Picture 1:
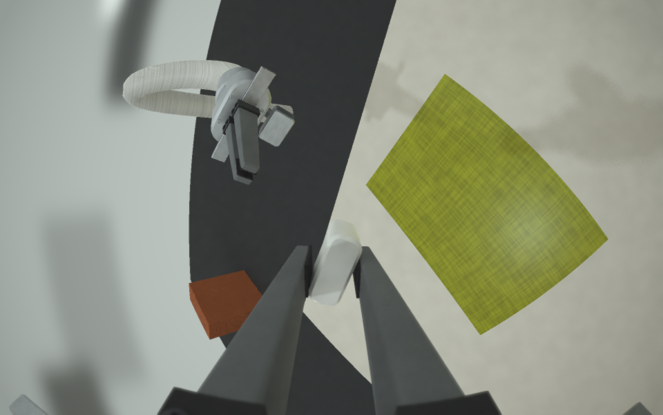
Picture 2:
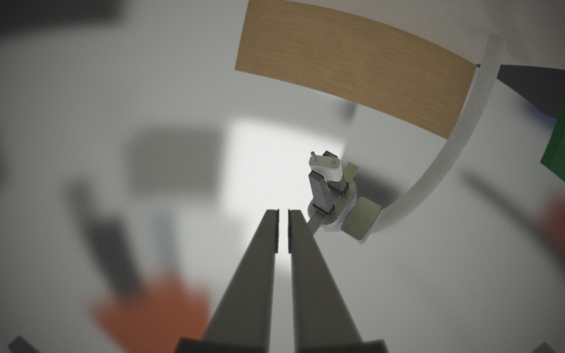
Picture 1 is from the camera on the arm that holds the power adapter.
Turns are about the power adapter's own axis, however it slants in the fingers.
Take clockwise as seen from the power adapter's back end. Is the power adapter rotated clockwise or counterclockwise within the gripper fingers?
clockwise

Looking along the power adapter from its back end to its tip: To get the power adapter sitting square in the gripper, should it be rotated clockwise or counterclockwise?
counterclockwise

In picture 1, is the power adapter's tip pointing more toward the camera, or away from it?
away

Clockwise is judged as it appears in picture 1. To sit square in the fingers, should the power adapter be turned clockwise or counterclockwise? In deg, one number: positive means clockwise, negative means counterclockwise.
-21

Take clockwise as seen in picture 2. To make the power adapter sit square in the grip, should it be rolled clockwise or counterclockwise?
clockwise
